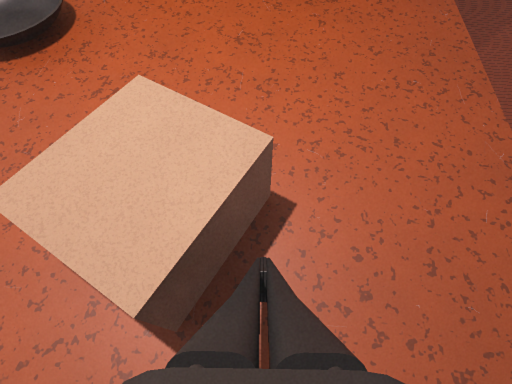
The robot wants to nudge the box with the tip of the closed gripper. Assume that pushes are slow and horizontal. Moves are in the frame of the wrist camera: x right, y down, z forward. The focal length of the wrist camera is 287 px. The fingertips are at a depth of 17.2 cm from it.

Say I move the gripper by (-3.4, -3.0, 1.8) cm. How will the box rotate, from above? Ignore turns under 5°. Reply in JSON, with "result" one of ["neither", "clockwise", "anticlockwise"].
{"result": "anticlockwise"}

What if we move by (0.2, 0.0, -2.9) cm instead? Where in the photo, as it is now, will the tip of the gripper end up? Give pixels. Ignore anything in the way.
(268, 286)

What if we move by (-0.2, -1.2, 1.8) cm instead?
(259, 244)
